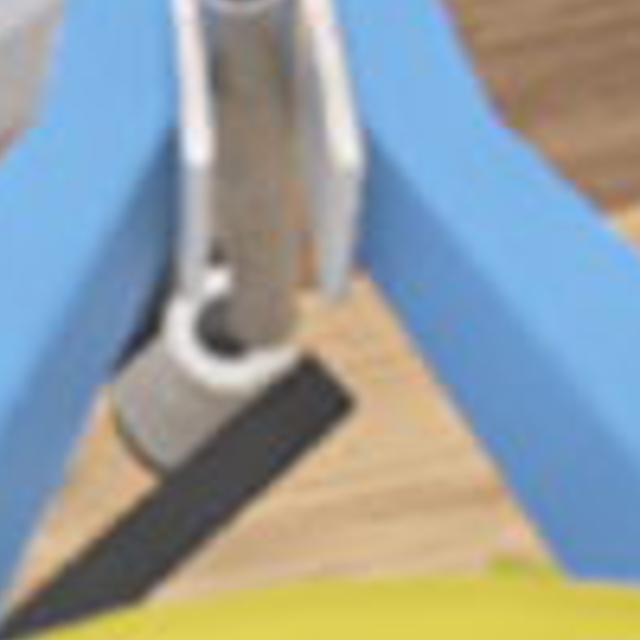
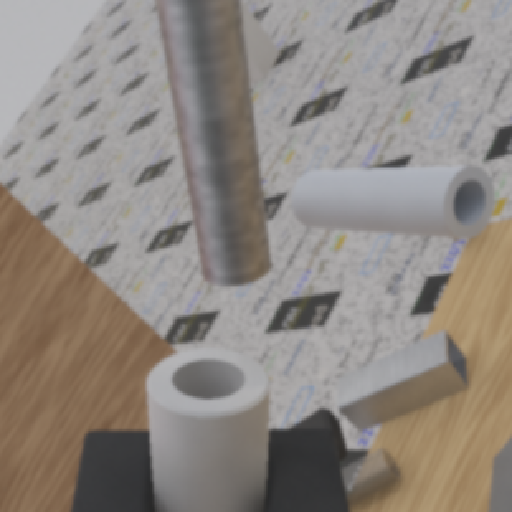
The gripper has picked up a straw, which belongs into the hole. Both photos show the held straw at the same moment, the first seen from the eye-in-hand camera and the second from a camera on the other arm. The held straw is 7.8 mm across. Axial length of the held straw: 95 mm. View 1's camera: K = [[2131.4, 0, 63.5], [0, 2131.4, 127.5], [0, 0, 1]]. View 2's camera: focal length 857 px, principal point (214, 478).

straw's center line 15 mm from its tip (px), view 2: (217, 134)
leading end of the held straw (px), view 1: (265, 319)
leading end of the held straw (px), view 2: (236, 269)
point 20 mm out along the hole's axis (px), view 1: (241, 295)
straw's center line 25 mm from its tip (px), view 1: (261, 252)
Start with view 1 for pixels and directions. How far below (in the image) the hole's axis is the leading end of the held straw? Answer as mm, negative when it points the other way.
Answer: 1.5
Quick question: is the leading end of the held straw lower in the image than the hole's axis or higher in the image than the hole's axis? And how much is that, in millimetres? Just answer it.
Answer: lower, 1.5 mm
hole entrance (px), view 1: (228, 327)
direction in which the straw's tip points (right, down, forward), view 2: [0.15, 0.75, 0.64]
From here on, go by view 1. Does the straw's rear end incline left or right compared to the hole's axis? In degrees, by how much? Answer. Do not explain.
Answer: left, 6.1°
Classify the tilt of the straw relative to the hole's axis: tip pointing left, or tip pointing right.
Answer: right
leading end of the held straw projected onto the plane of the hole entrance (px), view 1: (255, 339)
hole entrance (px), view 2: (208, 378)
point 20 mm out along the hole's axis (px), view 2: (207, 218)
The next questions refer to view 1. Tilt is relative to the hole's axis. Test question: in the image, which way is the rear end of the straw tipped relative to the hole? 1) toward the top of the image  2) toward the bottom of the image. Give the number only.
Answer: 1
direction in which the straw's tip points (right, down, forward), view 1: [0.11, 0.36, 0.93]
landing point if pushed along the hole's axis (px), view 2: (235, 371)
